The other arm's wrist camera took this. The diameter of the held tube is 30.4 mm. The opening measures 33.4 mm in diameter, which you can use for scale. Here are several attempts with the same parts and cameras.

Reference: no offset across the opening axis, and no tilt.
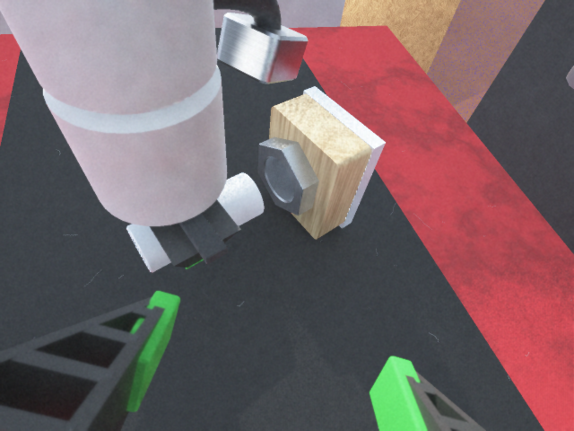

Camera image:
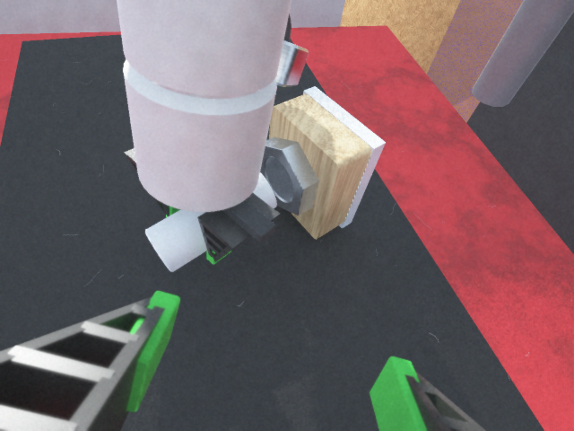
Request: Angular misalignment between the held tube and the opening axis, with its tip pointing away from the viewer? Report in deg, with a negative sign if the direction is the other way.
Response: -7
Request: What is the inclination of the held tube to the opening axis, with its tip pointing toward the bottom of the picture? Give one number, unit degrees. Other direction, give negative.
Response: -4
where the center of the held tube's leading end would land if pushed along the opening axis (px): (280, 179)
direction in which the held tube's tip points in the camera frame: [0.81, -0.52, 0.28]

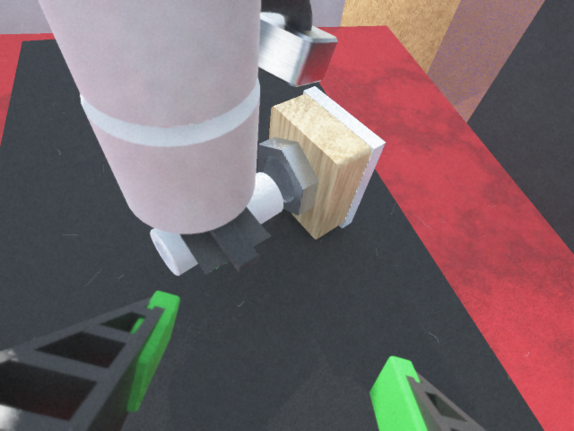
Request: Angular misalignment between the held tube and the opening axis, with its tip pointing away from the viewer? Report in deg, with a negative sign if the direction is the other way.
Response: 4
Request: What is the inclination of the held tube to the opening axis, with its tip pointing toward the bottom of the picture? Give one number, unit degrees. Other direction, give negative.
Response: -3
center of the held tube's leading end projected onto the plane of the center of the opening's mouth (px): (283, 185)
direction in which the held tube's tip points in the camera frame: [0.75, -0.47, 0.46]

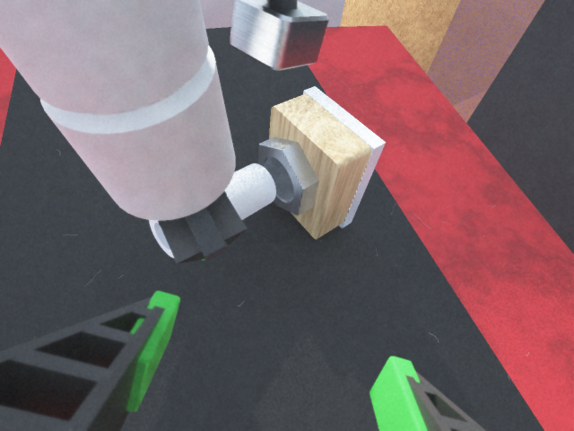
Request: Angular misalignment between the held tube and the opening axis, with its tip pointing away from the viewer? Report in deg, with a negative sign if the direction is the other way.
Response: 12
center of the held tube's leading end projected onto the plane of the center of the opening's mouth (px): (272, 178)
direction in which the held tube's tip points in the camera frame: [0.68, -0.43, 0.59]

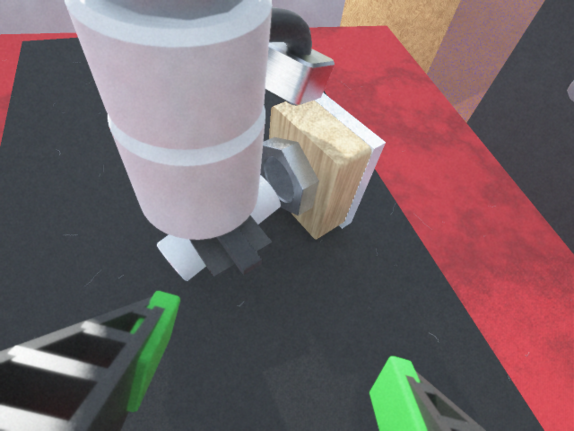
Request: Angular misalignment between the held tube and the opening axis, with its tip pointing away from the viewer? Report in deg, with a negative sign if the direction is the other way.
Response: -8
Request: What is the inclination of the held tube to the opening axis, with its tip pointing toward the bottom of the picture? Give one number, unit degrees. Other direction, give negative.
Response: -10
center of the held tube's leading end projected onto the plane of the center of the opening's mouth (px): (279, 183)
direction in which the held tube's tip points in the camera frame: [0.75, -0.60, 0.27]

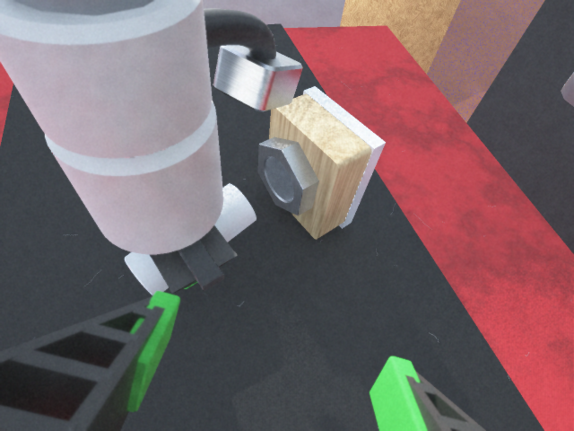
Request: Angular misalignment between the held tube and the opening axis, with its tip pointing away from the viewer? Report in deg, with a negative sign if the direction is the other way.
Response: -5
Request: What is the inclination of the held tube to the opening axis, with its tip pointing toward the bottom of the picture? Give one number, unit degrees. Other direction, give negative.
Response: -9
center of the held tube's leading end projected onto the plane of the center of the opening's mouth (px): (278, 183)
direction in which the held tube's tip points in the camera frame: [0.75, -0.59, 0.31]

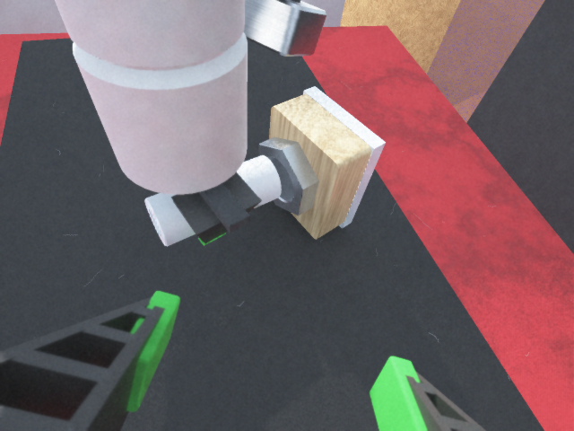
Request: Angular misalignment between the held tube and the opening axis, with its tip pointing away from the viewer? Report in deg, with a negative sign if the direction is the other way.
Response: -1
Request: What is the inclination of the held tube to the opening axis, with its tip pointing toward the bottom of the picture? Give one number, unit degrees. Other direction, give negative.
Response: 4
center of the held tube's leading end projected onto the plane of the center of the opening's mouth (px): (279, 172)
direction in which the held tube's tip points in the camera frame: [0.83, -0.38, 0.40]
